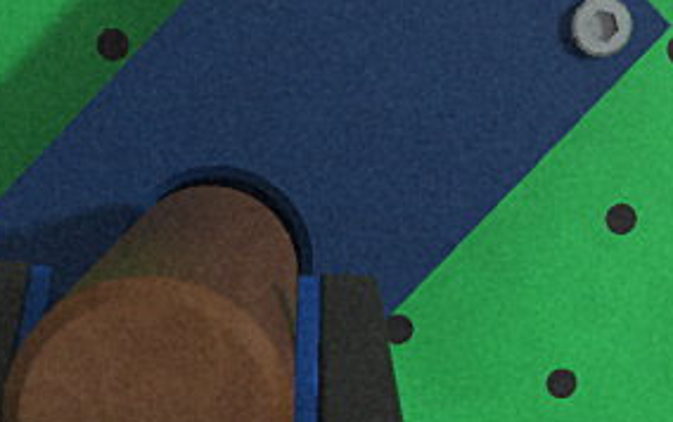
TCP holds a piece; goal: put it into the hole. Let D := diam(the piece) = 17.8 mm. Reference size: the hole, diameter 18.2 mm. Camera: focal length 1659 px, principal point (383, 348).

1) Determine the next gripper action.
It's lined up and straight, so push it straight in.
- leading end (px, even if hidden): (210, 272)
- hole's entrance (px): (216, 261)
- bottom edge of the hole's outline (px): (218, 345)
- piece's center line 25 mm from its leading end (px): (194, 309)
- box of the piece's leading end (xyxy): [135, 197, 285, 345]
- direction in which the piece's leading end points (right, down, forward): [-0.05, -0.18, 0.98]
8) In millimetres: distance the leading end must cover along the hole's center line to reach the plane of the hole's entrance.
Unclear from nearly end-on: probably 0 to 14 mm. A look from the side would settle it.
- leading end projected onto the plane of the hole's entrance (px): (215, 261)
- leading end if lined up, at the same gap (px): (212, 272)
